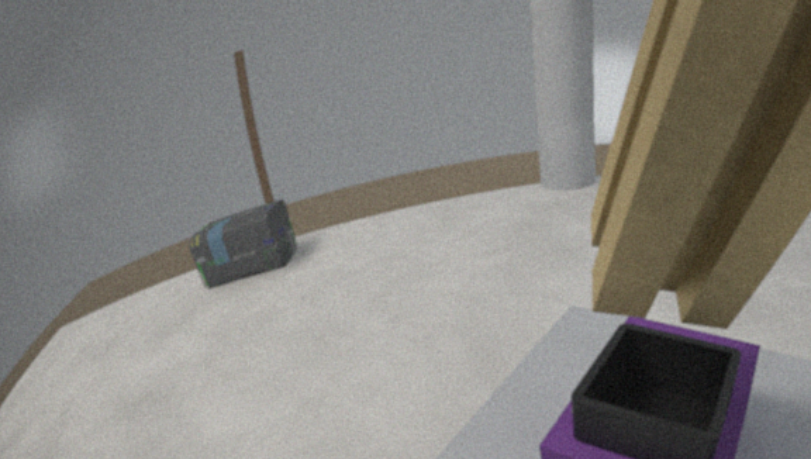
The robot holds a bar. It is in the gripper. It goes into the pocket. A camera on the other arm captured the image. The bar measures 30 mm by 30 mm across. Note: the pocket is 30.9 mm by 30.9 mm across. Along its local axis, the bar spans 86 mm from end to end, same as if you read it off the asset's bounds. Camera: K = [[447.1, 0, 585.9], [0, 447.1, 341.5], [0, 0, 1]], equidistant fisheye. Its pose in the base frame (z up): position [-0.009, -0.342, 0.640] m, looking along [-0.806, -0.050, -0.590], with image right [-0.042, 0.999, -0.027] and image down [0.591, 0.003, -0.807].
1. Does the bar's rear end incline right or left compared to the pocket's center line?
right
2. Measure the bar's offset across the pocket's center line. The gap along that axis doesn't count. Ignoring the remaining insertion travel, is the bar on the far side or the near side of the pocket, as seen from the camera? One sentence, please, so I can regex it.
It is on the far side.
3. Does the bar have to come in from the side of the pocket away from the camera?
Yes
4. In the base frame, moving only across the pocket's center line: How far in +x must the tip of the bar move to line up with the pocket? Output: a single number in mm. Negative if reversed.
5
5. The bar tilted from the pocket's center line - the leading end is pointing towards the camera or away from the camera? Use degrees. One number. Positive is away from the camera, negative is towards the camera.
17
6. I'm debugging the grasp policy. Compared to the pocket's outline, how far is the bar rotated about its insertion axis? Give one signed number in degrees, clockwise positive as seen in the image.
-27°
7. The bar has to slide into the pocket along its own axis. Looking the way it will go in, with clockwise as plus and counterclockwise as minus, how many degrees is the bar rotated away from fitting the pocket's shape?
-27°
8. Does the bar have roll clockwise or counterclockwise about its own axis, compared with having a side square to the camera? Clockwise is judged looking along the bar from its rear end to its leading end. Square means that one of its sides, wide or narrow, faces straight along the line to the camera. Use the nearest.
counterclockwise
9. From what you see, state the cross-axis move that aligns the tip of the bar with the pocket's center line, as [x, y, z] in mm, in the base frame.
[4.9, 3.0, 0.0]
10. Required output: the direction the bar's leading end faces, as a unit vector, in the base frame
[-0.32, -0.24, -0.92]
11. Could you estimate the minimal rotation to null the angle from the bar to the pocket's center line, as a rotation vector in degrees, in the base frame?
[14, -19, 0]
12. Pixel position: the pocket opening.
(662, 373)
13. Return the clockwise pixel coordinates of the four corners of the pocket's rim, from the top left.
(626, 327), (732, 352), (708, 431), (581, 396)
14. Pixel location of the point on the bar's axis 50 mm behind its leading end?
(747, 66)
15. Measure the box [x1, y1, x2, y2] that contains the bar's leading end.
[590, 215, 727, 329]
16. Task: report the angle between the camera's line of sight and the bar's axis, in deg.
48°
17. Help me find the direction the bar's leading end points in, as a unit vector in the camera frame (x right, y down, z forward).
[-0.20, 0.55, 0.81]
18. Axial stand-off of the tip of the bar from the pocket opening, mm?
27 mm
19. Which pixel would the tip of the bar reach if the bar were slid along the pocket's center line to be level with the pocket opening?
(649, 361)
